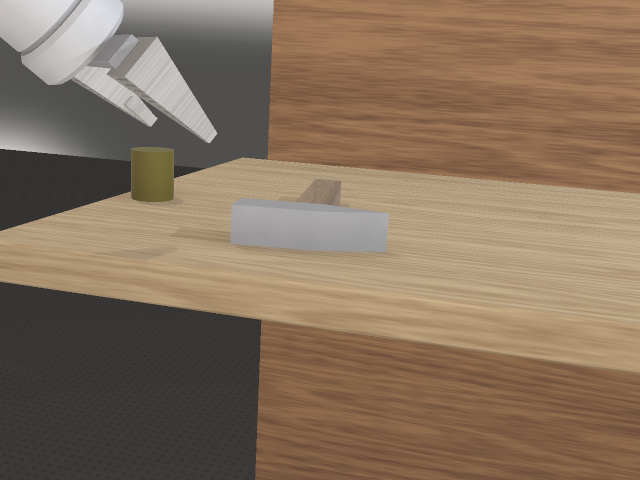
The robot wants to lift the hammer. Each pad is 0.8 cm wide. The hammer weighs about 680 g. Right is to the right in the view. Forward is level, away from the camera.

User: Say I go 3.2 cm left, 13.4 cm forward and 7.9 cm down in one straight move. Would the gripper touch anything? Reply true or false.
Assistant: true
